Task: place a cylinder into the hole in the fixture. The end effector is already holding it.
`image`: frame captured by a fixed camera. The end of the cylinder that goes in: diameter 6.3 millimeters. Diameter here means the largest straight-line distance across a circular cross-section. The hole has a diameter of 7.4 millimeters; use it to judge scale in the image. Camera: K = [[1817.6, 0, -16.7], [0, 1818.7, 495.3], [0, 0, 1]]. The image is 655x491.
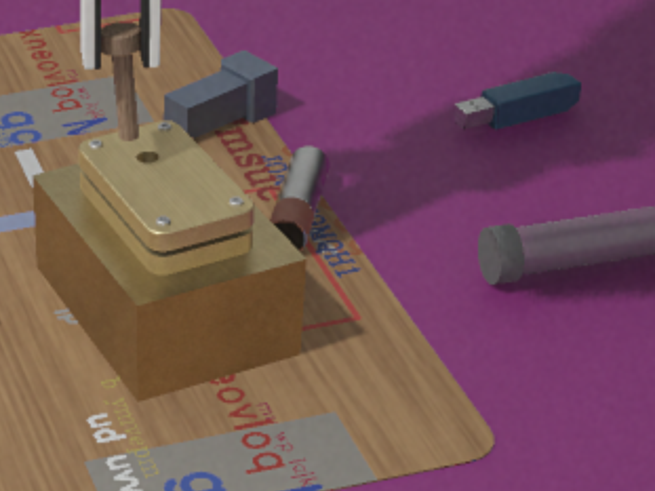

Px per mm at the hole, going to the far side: 1.6
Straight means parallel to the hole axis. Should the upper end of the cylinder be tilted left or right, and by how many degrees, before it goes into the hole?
Right, 4.5 degrees
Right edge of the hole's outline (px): x=159, y=156
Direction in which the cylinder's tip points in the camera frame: [0.13, 0.81, 0.57]
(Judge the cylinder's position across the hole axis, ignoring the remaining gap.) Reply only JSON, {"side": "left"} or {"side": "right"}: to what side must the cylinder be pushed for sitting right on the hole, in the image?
{"side": "right"}
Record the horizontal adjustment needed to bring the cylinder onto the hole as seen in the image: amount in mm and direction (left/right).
6 mm right
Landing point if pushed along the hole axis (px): x=129, y=167
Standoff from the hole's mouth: 11 mm
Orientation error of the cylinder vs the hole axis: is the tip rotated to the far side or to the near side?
Near side
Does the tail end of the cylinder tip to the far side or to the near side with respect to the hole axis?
Far side
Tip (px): x=129, y=136
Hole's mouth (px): x=147, y=157
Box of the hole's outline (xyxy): [136, 151, 159, 163]
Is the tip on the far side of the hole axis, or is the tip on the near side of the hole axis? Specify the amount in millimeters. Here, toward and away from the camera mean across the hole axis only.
6 mm to the near side
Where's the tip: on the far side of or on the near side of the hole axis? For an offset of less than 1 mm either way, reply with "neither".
Near side
